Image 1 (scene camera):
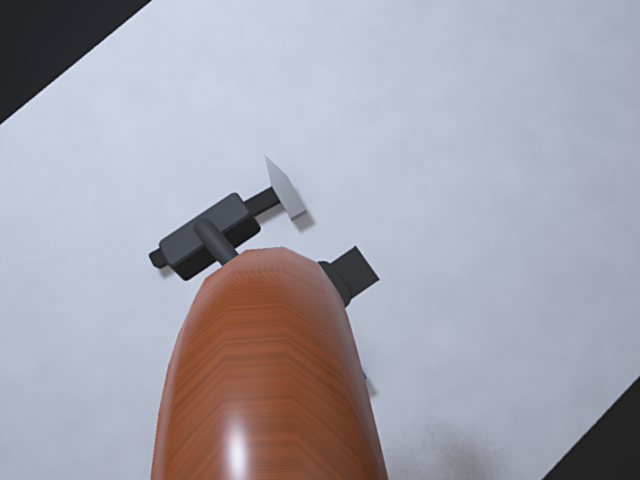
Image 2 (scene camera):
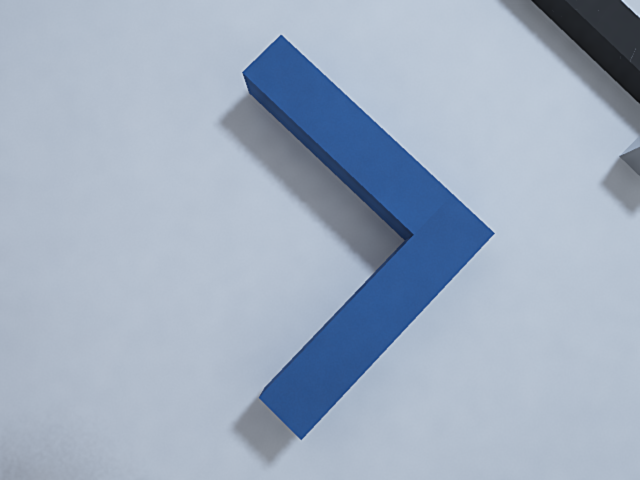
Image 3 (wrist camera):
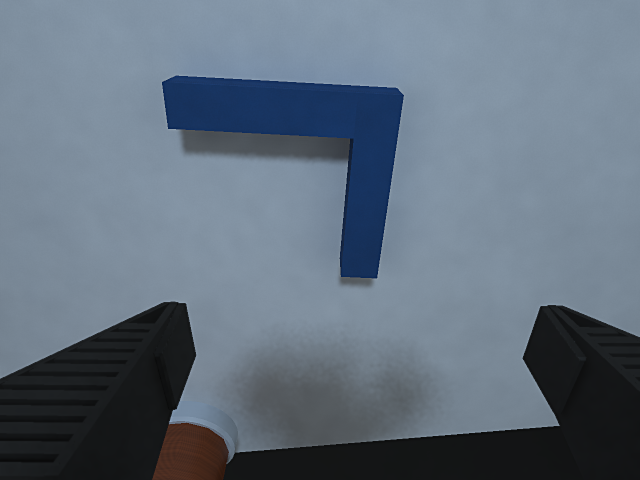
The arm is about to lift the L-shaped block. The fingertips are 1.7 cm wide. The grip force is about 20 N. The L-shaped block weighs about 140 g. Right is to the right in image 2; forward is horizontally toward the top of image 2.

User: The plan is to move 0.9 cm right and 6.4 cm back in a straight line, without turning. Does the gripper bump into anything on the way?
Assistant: No
